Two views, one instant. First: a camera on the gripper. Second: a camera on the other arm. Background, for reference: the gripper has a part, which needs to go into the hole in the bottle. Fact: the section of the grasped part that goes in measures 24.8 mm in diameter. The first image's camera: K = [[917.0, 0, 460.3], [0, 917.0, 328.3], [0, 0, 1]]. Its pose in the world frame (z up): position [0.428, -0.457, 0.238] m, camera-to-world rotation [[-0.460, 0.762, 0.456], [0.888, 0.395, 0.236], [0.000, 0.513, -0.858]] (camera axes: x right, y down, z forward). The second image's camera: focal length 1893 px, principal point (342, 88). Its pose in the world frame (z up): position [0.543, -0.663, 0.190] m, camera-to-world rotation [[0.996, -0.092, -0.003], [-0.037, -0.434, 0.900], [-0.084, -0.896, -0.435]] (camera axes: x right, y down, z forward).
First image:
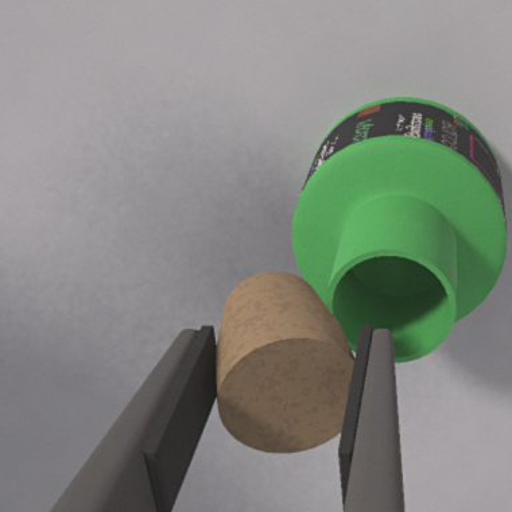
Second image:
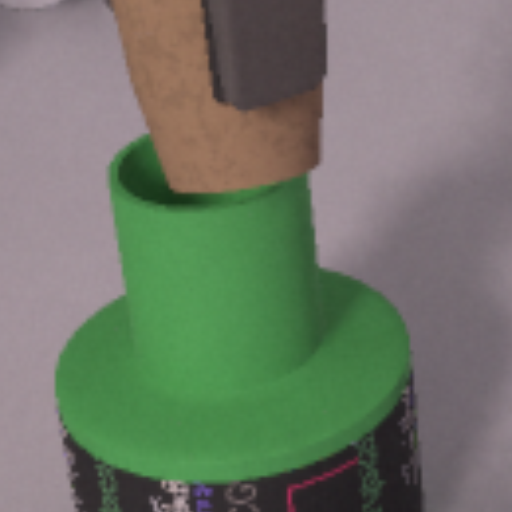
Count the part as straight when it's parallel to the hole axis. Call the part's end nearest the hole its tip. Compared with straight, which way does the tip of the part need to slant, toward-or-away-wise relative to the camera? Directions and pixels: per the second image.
Away from the camera

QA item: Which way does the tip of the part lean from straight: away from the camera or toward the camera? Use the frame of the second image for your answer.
The tip leans 17° toward the camera.

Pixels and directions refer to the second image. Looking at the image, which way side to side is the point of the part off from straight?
Right

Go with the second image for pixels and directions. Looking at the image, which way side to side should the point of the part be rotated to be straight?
Left

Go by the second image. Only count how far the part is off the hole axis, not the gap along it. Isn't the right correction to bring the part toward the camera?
No

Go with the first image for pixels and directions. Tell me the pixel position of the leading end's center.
(272, 312)

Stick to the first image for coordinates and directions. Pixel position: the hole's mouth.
(391, 308)

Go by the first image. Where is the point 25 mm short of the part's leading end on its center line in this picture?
(289, 386)

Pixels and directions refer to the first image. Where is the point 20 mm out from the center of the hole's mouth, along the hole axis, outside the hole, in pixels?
(384, 358)

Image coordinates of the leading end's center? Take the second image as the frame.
(245, 173)

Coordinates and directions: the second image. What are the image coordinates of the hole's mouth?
(206, 162)

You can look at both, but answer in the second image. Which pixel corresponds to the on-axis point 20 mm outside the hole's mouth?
(190, 33)

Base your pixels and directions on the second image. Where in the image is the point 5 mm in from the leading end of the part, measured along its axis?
(238, 135)

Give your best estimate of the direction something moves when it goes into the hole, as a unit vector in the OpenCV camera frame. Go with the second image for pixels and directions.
[0.08, 0.90, 0.44]

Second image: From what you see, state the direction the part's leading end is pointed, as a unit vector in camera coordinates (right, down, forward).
[0.16, 0.98, 0.16]

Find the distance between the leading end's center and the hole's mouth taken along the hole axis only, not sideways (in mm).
10 mm

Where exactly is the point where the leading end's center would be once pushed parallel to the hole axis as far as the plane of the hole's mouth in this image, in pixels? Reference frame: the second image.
(253, 239)

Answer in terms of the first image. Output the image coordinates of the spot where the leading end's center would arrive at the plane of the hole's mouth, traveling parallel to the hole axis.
(280, 289)
